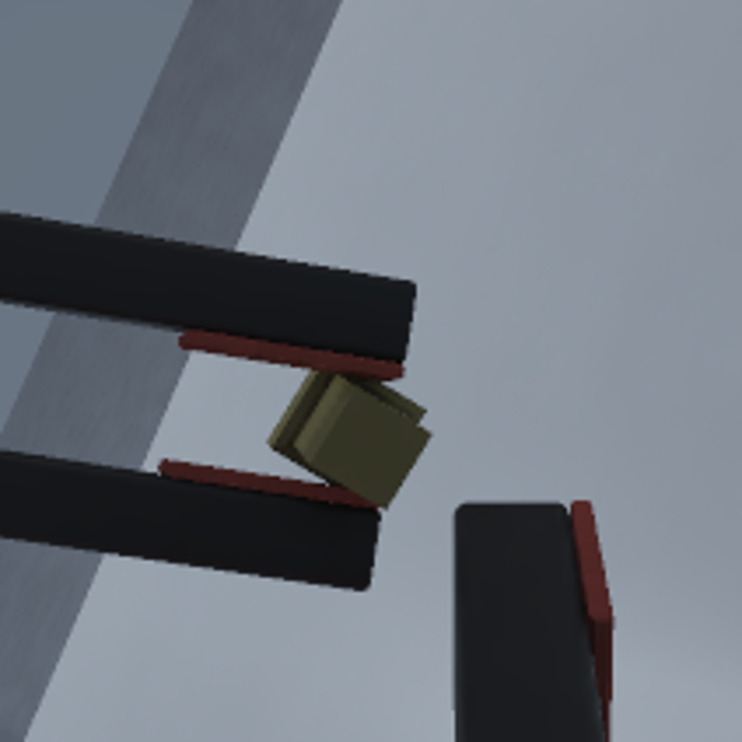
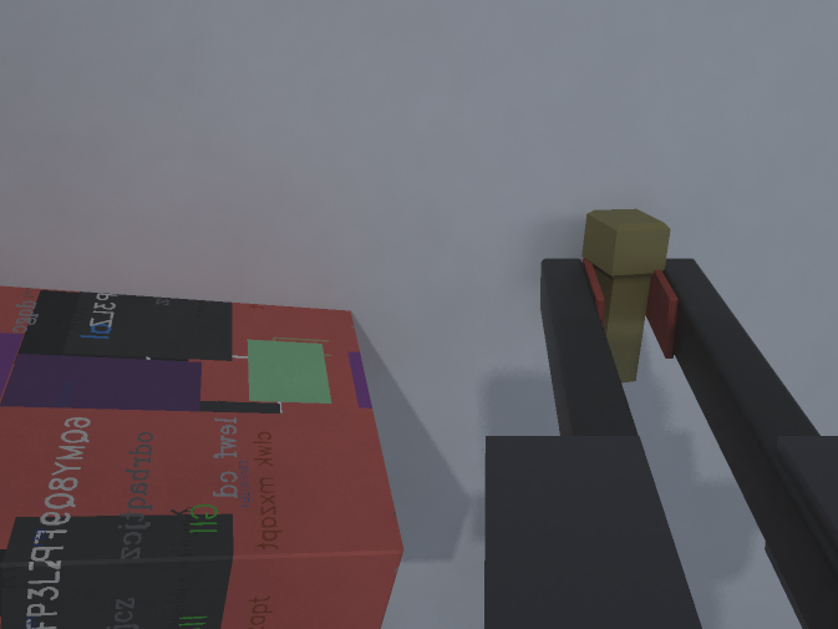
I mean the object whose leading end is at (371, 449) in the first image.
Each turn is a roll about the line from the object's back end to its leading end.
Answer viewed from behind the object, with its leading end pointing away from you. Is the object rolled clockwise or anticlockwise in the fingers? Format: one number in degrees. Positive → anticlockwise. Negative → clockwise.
22.1
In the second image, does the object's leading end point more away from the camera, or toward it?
away
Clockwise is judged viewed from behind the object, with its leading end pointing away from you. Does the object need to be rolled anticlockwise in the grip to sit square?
no
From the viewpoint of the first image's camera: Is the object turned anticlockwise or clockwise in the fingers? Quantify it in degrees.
22.1° clockwise
